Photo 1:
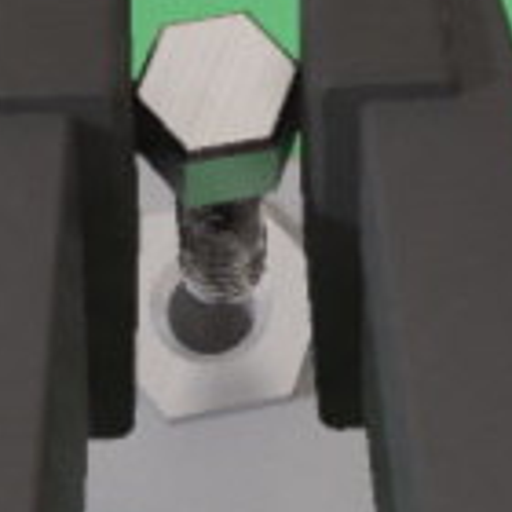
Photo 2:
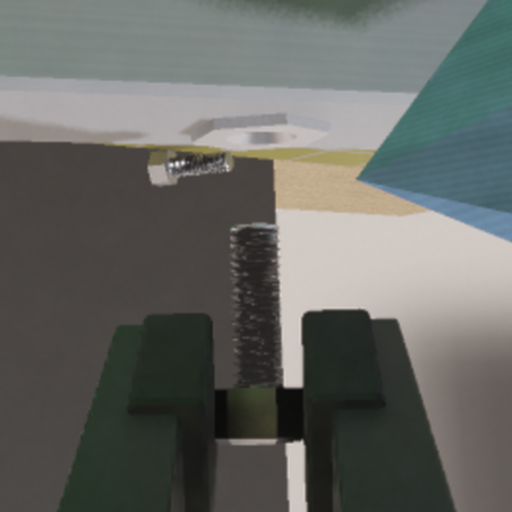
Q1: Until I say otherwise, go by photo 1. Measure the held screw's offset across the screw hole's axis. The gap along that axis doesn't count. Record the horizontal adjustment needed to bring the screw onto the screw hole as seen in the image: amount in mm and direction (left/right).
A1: 1.0 mm left
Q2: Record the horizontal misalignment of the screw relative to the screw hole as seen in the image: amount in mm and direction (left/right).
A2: 1.0 mm right
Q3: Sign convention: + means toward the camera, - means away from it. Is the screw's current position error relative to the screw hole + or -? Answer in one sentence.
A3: The error is +.
